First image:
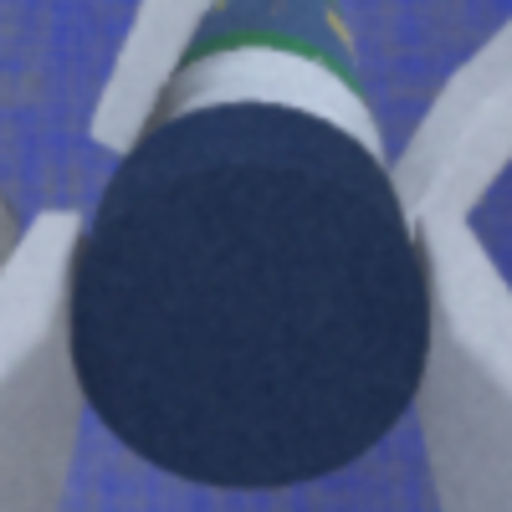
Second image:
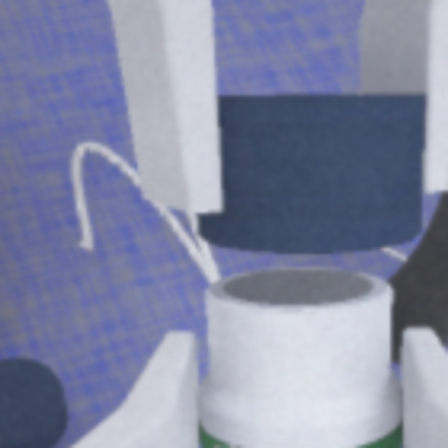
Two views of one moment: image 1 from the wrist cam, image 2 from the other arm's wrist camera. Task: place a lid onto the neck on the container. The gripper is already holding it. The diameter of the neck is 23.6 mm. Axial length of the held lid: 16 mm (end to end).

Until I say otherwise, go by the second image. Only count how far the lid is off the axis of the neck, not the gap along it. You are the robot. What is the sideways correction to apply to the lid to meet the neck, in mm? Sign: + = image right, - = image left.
-1 mm
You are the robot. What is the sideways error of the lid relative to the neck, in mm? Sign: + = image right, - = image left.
+1 mm
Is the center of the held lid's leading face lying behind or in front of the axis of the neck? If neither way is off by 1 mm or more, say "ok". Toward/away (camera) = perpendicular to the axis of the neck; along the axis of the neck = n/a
In front
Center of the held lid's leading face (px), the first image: [249, 249]
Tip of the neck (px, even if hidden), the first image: [254, 238]
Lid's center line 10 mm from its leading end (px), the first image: [249, 300]
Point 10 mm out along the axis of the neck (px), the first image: [255, 285]
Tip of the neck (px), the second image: [298, 285]
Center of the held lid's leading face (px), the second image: [309, 232]
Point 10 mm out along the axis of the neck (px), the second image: [297, 207]
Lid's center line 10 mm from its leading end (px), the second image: [308, 149]
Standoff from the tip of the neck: 7 mm
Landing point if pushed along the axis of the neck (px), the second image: [309, 288]
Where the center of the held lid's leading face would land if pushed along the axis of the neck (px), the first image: [249, 219]
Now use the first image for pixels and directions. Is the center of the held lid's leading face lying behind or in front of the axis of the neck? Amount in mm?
In front, 2 mm
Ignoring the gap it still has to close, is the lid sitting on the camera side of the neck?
Yes
